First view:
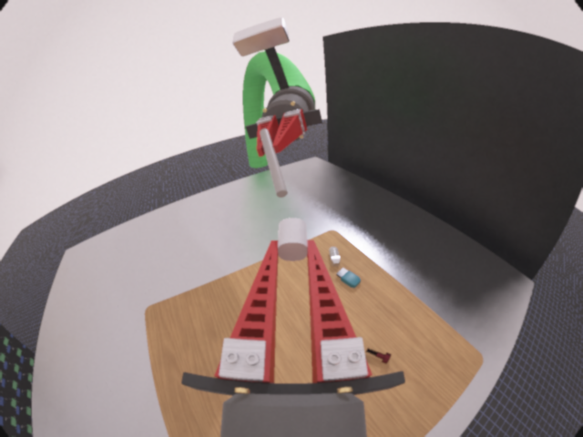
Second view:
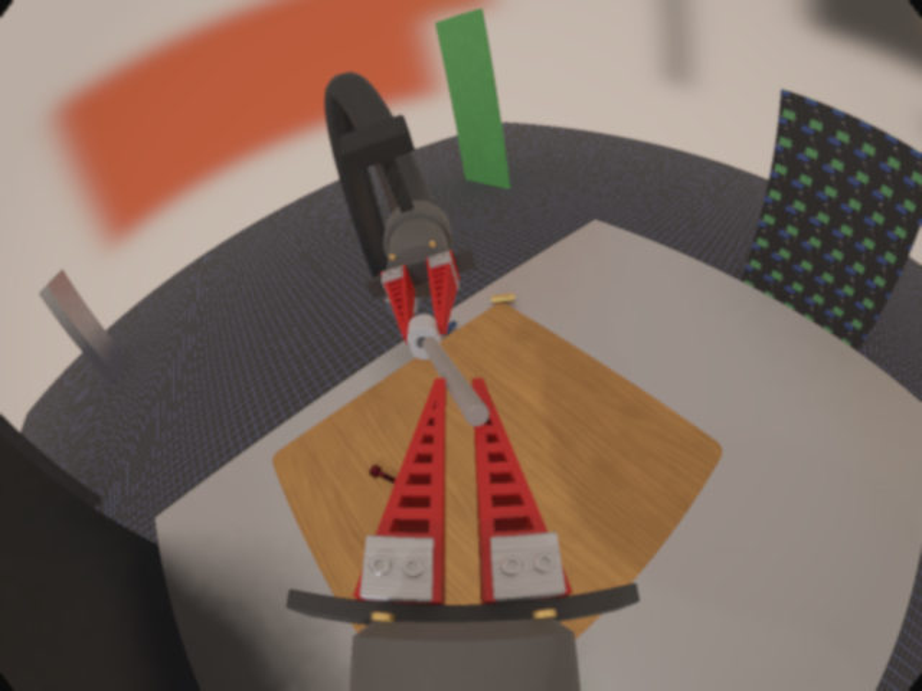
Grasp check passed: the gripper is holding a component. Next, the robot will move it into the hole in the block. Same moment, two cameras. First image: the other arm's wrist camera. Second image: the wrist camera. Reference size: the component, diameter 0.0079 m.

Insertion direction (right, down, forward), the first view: [0.00, 0.77, -0.64]
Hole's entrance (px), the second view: (422, 342)
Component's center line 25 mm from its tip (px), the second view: (440, 360)
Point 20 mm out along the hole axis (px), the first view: (293, 204)
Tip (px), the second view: (429, 343)
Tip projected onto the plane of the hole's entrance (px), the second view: (429, 325)
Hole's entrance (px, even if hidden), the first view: (293, 227)
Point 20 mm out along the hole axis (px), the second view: (421, 359)
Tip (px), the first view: (282, 194)
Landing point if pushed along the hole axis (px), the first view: (281, 218)
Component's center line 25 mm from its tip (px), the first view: (275, 169)
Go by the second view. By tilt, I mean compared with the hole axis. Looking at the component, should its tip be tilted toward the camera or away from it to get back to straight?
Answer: toward
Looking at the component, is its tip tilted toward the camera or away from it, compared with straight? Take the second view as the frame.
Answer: away
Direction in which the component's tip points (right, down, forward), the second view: [-0.28, -0.31, 0.91]
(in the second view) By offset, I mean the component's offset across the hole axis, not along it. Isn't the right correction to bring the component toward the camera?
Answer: No
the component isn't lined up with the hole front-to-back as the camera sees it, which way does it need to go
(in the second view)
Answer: back, away from the camera
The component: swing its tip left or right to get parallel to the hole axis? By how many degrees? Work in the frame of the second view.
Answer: 11° right
